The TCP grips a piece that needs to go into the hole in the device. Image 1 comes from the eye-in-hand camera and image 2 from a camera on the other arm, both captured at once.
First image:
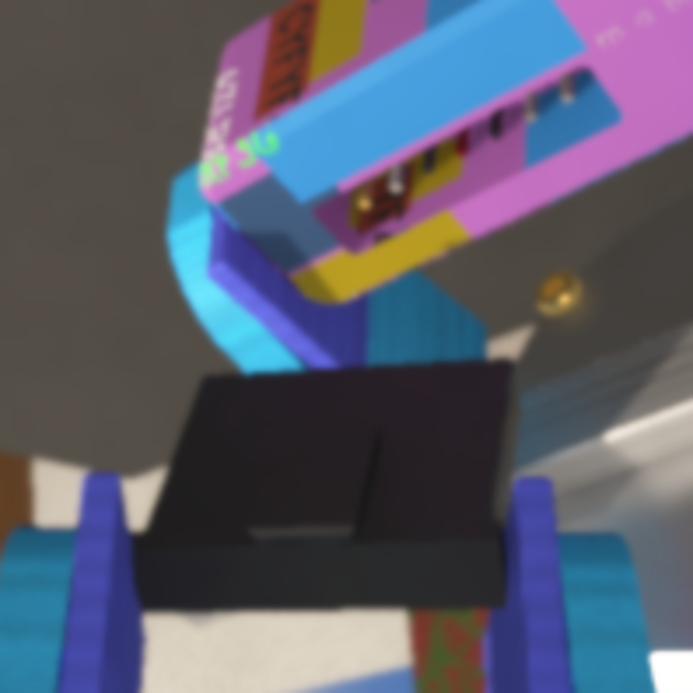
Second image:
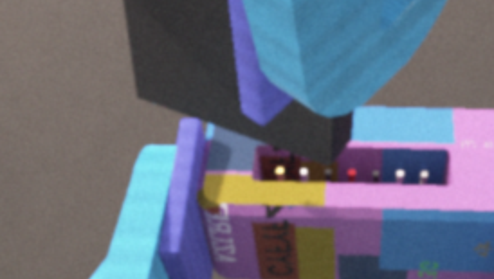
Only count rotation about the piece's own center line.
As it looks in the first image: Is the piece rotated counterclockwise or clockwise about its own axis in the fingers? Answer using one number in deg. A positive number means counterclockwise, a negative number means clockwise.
+11

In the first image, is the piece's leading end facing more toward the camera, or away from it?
away
